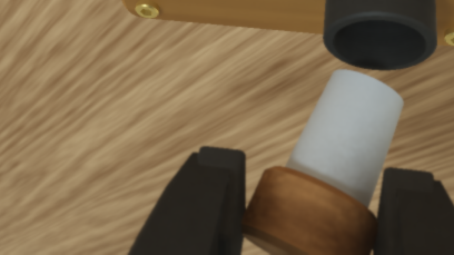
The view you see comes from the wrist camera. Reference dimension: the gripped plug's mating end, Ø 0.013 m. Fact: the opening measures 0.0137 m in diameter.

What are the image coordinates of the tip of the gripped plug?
[367, 89]
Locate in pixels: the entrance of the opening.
[379, 44]
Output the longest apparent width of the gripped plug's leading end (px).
77 px
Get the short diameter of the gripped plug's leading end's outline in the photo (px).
24 px
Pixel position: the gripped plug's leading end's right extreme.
[403, 103]
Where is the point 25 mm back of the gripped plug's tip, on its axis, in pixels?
[301, 243]
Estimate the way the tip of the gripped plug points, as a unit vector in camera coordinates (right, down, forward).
[0.45, -0.80, 0.39]
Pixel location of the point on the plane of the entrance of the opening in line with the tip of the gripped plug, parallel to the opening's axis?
[367, 68]
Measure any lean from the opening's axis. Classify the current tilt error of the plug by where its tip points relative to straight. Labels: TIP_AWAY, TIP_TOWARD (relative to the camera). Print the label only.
TIP_TOWARD
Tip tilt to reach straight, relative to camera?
7° away from the camera.
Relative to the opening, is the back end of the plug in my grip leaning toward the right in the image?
No
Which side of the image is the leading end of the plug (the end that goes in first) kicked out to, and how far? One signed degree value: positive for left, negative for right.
-20°
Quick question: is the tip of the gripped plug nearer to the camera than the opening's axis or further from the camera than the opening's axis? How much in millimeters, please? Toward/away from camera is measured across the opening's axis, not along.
further, 8 mm
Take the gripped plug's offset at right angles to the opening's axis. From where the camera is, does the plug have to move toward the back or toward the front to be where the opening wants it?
front
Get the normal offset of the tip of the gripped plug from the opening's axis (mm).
8 mm
